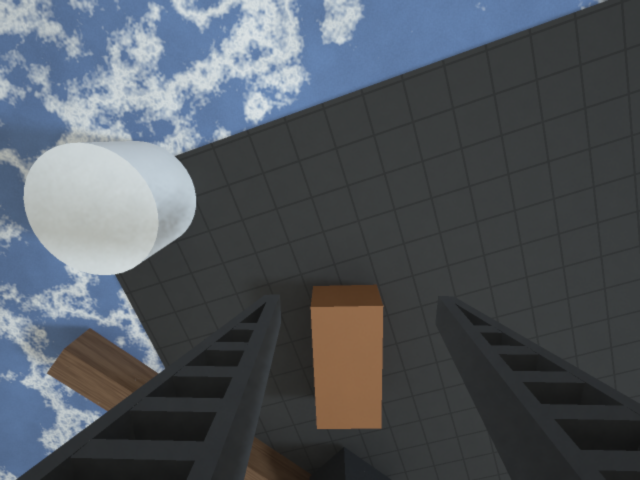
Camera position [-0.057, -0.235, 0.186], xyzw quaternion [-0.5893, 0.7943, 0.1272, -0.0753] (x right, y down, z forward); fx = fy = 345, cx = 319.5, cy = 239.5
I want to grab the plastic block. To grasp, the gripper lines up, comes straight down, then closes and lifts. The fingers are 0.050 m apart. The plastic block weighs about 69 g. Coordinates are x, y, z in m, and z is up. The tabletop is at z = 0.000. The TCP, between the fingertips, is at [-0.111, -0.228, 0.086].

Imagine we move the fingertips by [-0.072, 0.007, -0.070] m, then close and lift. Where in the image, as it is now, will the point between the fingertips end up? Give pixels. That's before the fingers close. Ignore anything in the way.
[370, 362]

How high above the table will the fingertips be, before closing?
0.017 m

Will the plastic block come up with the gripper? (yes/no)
no

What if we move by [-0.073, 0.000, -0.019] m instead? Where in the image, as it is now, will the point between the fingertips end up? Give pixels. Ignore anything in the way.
[399, 433]

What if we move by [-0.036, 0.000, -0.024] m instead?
[376, 355]
